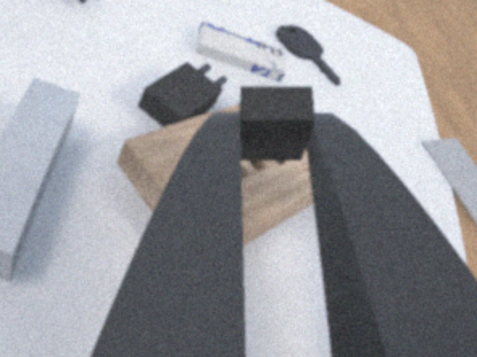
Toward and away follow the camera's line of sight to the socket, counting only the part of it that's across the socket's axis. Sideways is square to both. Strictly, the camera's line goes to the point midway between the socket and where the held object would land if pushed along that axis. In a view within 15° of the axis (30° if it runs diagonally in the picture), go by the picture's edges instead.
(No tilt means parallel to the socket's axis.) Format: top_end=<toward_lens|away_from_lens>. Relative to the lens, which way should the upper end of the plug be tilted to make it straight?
top_end=away_from_lens

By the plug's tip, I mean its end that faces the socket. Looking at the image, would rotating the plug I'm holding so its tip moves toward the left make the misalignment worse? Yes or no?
No

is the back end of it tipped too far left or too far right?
left

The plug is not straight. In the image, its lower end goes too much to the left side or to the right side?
right

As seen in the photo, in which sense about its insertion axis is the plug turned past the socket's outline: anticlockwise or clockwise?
clockwise

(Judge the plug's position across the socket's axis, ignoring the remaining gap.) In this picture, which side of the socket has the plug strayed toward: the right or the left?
It has strayed toward the right.

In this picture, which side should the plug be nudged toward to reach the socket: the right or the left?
It should be nudged toward the left.

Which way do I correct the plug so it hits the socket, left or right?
left
